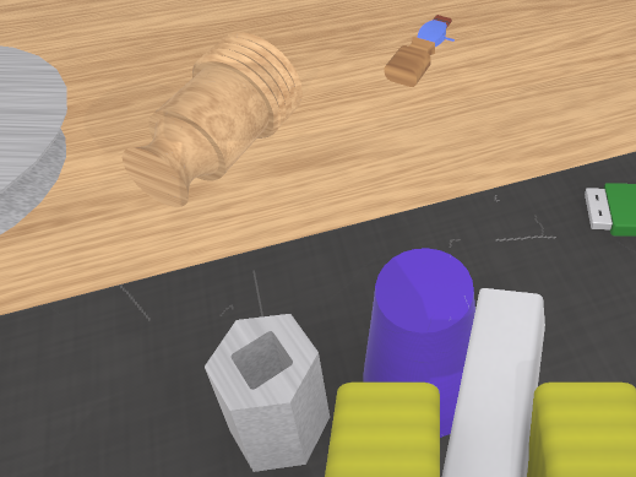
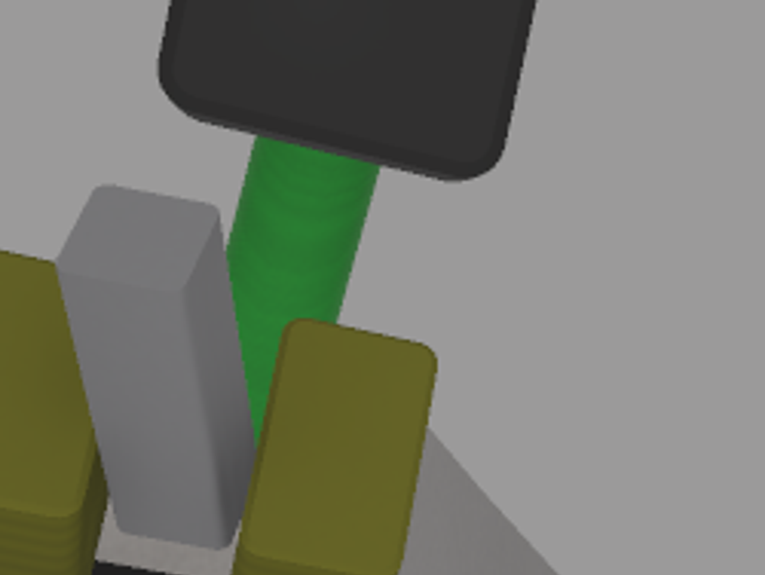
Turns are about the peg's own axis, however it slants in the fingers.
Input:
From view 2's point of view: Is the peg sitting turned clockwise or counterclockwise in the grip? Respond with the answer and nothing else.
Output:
clockwise
